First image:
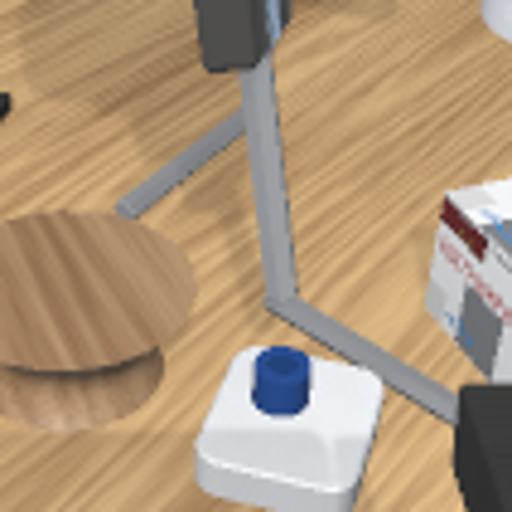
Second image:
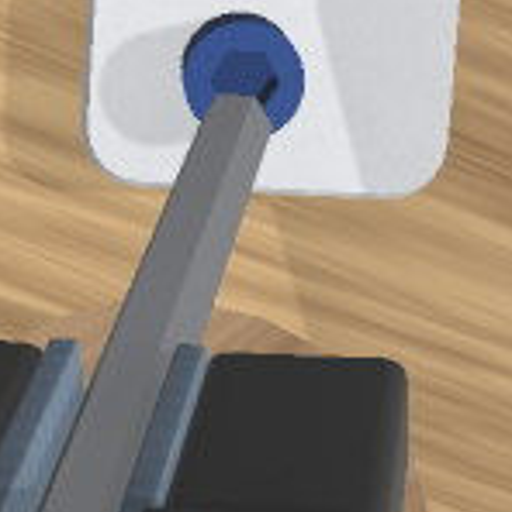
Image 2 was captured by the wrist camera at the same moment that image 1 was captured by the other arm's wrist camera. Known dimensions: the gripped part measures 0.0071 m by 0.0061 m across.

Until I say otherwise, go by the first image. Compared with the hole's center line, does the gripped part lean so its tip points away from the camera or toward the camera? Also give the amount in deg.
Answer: toward, 14 deg
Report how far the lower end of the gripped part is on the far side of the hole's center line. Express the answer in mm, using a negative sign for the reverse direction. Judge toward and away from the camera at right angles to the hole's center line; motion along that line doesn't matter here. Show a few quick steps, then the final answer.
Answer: Tip at (282, 297), hole at (283, 364)
Gap along the axis ≈ 16.1 mm
Pushed straight in, it lands at (277, 358)
Its miss has a component of 6.0 px away from the camera
Scale that way ≈ 3.02 px/mm
Offset = 6.0 / 3.02 = 2.0 mm
Answer: 2.0
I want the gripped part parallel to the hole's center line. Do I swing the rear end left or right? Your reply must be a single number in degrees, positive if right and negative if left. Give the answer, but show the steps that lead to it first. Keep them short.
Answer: Tip at (282, 297)
30 mm back along its center line: (266, 156)
If it were straight, that would be at (294, 171)
The difference has a component of 29.6 px left
At about 5.16 px/mm, that's 29.6 / 5.16 = 5.7 mm
Its rear end leans asin(5.7 / 30) = 11° that way, so its tip points right
Answer: 11
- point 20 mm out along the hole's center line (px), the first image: (290, 288)
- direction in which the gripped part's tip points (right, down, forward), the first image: [0.13, 0.89, 0.44]
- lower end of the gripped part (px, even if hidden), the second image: (237, 123)
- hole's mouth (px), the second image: (244, 81)
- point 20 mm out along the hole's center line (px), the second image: (258, 113)
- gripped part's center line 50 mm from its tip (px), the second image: (136, 388)
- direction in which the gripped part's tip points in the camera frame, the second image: [0.02, -0.35, 0.94]
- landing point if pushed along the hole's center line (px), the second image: (227, 97)
